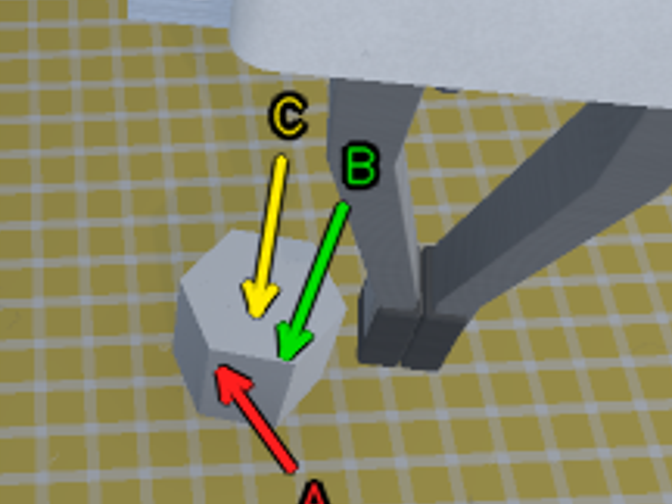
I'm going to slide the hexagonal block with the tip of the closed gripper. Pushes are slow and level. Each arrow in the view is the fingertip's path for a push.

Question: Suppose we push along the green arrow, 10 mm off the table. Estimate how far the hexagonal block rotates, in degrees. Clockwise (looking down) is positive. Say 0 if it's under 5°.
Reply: 18
